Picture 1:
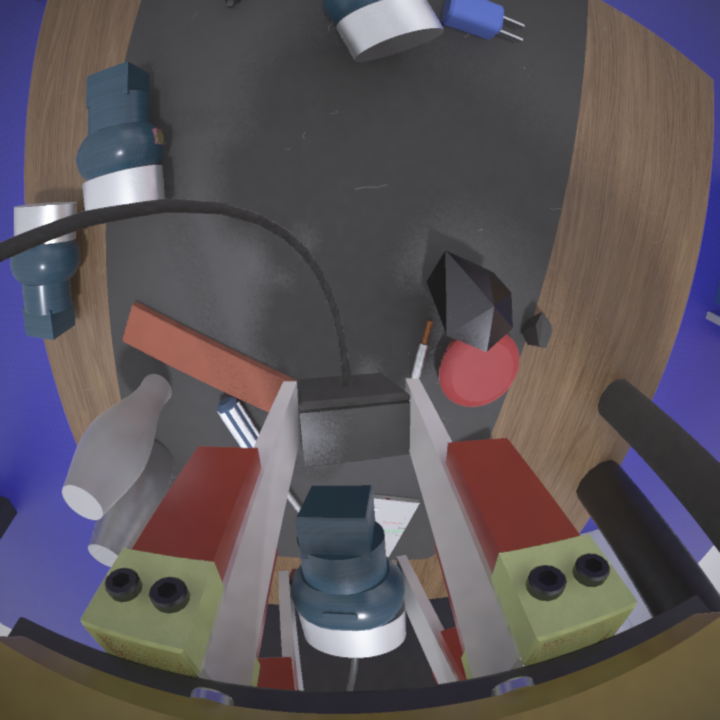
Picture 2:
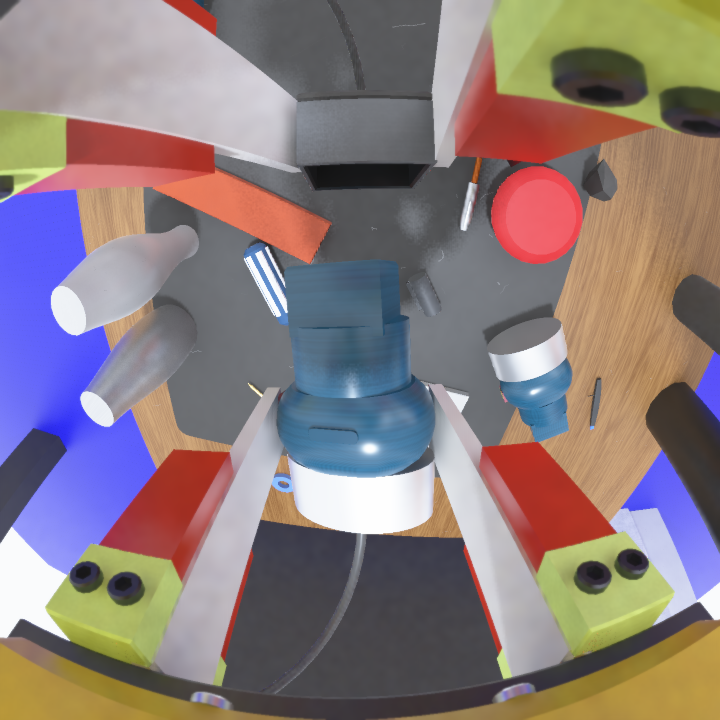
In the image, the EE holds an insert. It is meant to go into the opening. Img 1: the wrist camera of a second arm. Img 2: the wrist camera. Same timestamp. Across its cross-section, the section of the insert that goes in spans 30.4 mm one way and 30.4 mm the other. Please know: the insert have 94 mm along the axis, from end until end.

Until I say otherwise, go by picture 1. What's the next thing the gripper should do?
Twist the insert 17 degrees clockwise, as seen from its back end. Move the insert 0.77 cm right. Then slide it straight in.

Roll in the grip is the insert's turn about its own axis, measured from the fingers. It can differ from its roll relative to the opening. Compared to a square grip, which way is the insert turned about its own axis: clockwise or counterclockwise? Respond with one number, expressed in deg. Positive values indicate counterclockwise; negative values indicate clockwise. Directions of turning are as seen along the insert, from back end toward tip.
+17
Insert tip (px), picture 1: [335, 500]
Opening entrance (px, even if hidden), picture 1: [350, 441]
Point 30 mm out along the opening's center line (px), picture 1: [353, 503]
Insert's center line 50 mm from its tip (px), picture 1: [346, 582]
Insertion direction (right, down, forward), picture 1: [-0.04, -0.98, -0.17]
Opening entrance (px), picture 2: [365, 177]
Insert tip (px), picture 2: [345, 263]
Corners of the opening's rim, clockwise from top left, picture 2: [306, 166], [427, 164], [409, 188], [317, 190]
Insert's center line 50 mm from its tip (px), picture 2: [354, 404]
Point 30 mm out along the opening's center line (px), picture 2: [367, 266]
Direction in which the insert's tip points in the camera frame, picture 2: [-0.06, -0.97, -0.23]
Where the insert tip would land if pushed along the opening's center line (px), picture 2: [342, 180]
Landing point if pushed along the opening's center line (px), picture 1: [331, 441]

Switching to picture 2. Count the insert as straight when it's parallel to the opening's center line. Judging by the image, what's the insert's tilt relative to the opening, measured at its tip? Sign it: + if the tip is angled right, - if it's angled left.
-2°

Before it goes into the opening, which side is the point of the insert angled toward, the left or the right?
It's angled toward the left.
